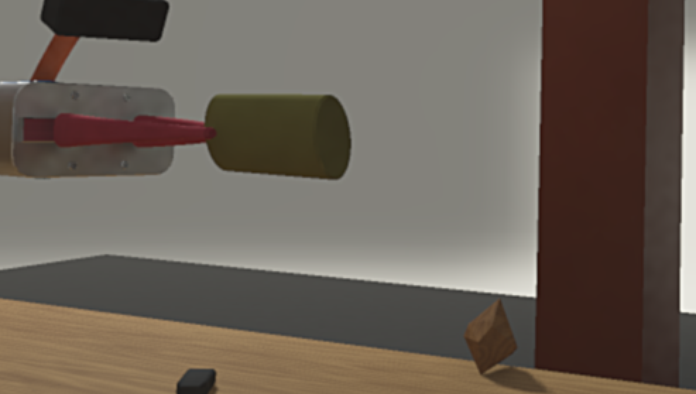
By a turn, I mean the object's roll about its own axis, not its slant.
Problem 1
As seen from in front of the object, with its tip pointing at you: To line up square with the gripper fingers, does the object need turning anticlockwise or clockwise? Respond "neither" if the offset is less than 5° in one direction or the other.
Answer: Clockwise
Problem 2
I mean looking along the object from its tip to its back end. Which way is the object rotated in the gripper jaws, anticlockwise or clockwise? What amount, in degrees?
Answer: Anticlockwise, 13.0°
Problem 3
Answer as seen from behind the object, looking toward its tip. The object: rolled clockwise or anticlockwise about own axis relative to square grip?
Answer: Clockwise
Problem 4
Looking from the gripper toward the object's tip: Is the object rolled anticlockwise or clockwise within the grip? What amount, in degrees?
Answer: Clockwise, 13.0°
